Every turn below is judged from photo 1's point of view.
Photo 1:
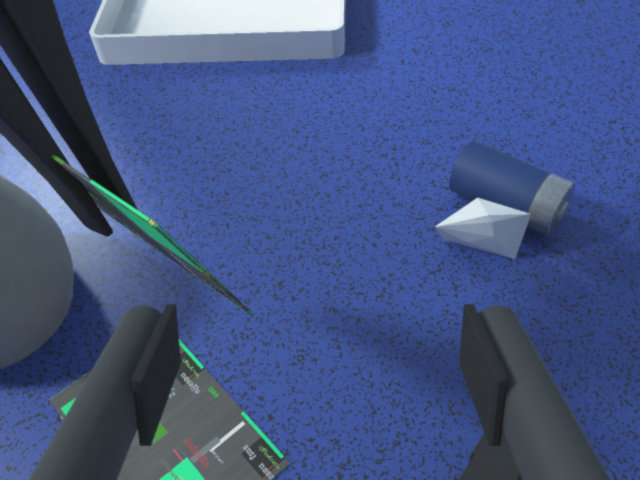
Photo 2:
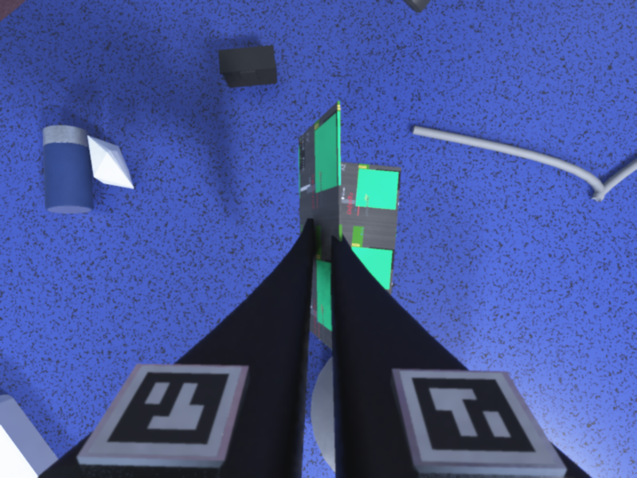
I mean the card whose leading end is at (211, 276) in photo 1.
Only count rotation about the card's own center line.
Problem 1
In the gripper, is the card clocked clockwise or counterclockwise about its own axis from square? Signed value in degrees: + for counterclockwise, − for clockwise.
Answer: 17
